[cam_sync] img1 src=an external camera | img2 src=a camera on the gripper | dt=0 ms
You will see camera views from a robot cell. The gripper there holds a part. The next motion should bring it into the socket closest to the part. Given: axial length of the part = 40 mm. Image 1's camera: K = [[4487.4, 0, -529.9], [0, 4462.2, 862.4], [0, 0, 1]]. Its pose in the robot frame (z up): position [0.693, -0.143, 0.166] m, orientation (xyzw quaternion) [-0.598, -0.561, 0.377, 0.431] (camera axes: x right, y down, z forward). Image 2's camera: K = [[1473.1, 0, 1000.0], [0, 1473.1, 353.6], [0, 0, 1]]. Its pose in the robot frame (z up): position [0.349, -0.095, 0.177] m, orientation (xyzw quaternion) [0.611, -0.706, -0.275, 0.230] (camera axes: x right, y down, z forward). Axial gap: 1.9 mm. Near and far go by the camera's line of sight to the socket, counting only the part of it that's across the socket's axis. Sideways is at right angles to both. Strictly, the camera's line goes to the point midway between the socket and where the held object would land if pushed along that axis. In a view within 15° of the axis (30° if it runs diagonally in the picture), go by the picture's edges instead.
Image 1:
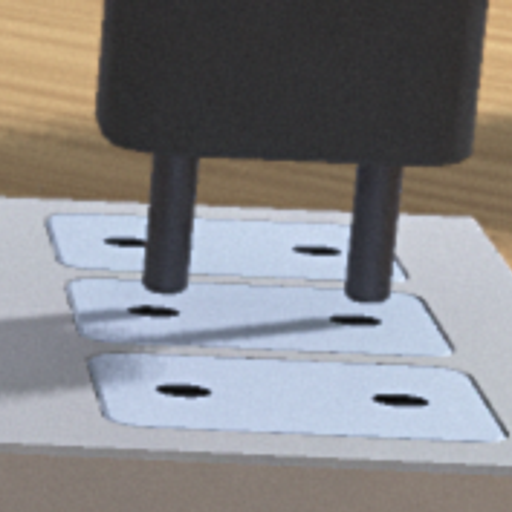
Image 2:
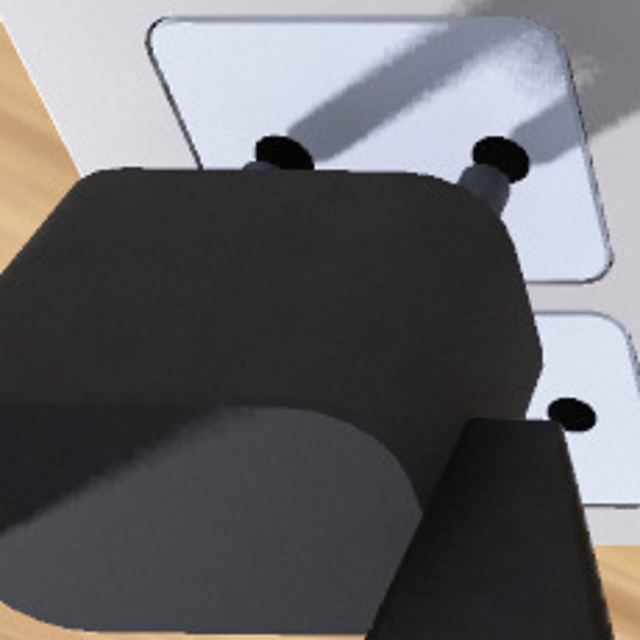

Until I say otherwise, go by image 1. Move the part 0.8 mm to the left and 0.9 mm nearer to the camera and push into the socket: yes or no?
Yes. It's already straight, so go ahead.
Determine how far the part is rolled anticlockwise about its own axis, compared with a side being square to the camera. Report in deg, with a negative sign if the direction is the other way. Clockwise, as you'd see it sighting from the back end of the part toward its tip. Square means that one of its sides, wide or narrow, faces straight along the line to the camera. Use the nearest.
7
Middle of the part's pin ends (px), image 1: (265, 295)
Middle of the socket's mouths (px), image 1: (254, 315)
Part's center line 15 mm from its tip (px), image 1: (280, 138)
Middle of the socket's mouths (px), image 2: (392, 159)
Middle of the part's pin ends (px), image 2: (377, 179)
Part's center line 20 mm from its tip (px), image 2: (292, 331)
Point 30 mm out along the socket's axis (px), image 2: (260, 397)
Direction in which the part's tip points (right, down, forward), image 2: [0.01, -0.67, 0.74]
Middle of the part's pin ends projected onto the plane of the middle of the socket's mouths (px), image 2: (384, 167)
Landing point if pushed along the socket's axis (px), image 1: (263, 314)
